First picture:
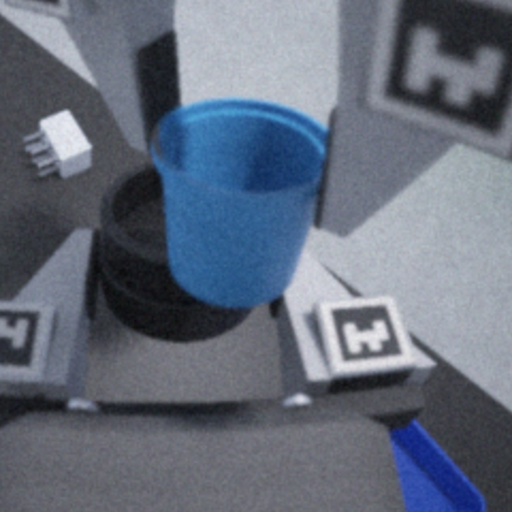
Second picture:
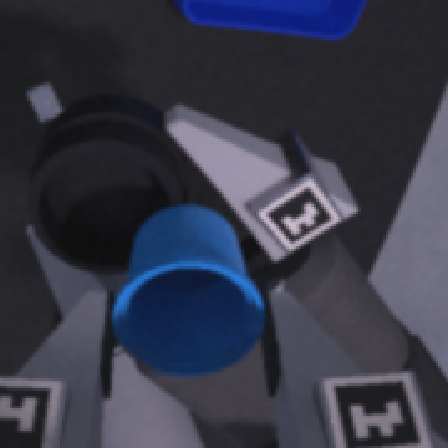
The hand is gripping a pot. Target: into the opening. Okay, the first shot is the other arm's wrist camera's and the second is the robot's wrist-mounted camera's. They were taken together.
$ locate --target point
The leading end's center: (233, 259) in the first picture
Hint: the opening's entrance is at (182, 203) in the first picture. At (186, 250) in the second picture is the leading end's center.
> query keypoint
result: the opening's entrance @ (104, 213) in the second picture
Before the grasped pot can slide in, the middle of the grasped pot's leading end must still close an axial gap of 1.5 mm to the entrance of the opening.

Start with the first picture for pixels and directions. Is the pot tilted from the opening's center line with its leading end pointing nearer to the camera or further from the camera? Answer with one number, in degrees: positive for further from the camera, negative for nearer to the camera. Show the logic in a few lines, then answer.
If it were straight, the pot would be seen about 45° from end-on
It's seen about 46° from end-on
Its rear end leans 46 - 45 = 1° further from the camera, so its leading end points nearer to the camera
Answer: -1

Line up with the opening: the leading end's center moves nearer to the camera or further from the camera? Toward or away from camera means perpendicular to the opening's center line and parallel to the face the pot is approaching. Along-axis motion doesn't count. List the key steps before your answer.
The first picture: leading end at (233, 259), opening at (182, 203)
The second picture: leading end at (186, 250), opening at (104, 213)
Let g be the gap along the axis, d the offset away from the first picture's camera, and s the offset to the right in the first picture
s ≈ 10.6 mm
In the first picture it looks -10.2 mm out along the axis: 0.78 g + 0.63 d - 0.04 s = -10.2
In the second picture it looks 5.2 mm out along the axis: 0.54 g - 0.61 d - 0.58 s = 5.2
Solving: g = 1.5 mm, d = -17.3 mm
Answer: further

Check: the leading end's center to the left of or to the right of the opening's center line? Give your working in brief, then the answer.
Leading end at (233, 259), opening at (182, 203)
Gap along the axis ≈ 1.5 mm
Pushed straight in, it lands at (232, 264)
Its miss has a component of 53.5 px to the right
Scale that way ≈ 5.04 px/mm
Offset = 53.5 / 5.04 = 10.6 mm
Answer: right
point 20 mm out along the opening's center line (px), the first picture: (184, 121)
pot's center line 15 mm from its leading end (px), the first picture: (241, 194)
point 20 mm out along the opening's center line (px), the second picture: (95, 267)
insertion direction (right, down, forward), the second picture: [-0.01, -0.51, 0.86]
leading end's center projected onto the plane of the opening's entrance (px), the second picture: (185, 246)

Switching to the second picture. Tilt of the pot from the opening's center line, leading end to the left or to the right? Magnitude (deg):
0°
